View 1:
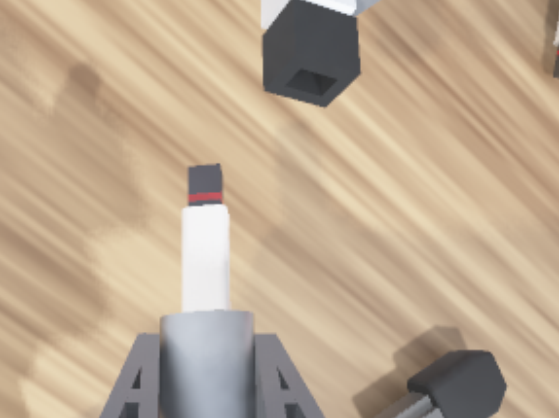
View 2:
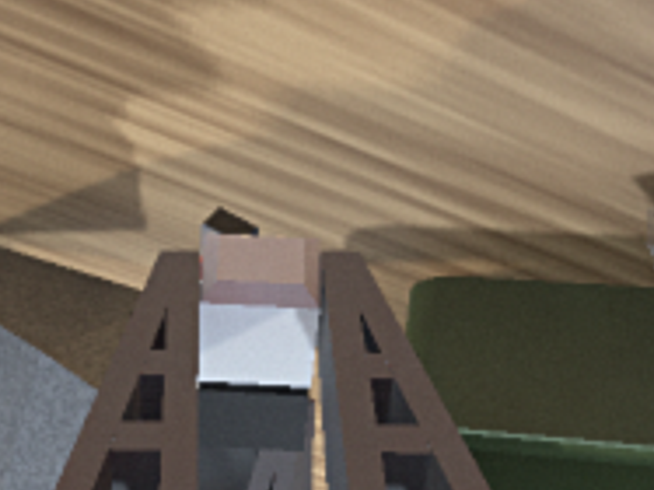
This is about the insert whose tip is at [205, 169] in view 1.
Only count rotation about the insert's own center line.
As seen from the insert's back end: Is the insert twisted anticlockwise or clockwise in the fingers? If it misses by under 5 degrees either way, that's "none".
Anticlockwise
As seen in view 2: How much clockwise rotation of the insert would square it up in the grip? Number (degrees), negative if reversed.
-11
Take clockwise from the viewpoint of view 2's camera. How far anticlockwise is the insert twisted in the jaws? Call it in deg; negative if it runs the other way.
-11
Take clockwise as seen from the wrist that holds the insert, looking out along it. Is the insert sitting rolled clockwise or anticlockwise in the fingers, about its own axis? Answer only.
Anticlockwise
